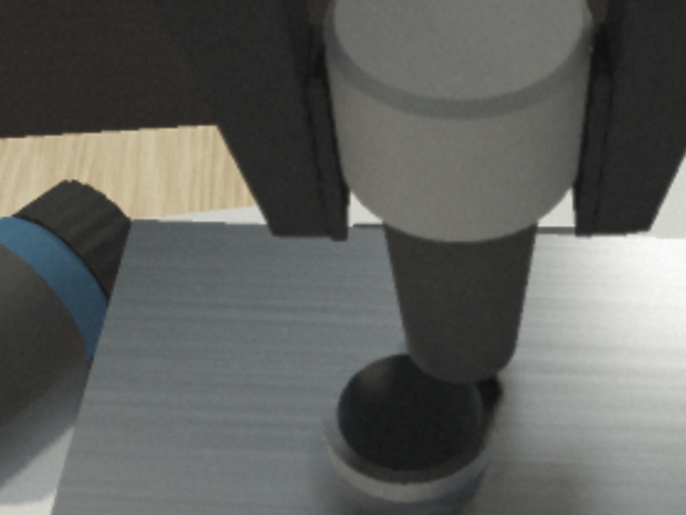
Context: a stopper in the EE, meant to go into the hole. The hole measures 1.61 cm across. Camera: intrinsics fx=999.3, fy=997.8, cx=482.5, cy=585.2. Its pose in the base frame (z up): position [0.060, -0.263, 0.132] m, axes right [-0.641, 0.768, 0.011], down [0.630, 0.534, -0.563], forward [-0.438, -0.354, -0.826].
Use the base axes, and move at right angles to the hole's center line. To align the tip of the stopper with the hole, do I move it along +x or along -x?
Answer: +x
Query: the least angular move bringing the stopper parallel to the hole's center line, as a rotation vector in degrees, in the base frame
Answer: [1, 0, 0]
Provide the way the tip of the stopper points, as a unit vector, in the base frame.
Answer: [-0.11, -0.09, -0.99]
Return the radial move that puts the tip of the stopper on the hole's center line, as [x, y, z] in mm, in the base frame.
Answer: [11.2, 2.0, -1.3]
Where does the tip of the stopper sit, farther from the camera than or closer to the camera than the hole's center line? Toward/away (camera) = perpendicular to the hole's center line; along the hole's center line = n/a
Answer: farther
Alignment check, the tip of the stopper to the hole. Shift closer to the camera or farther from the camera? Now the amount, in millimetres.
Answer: closer, 9.6 mm
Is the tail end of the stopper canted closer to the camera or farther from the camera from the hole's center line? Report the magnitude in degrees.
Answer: closer, 1 degree
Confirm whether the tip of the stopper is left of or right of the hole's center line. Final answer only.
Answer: right
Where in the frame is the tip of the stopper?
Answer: (461, 338)
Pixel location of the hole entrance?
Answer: (409, 410)
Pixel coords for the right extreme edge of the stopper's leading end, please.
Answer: (516, 336)
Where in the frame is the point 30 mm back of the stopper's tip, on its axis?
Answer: (459, 114)
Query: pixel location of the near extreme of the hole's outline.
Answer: (412, 471)
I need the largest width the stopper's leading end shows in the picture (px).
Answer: 111 px
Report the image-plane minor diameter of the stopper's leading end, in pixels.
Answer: 87 px
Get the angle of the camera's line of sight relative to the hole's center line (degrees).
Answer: 37 degrees
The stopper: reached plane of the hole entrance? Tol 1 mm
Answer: yes
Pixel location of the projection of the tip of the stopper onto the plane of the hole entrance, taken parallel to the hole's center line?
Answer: (461, 340)
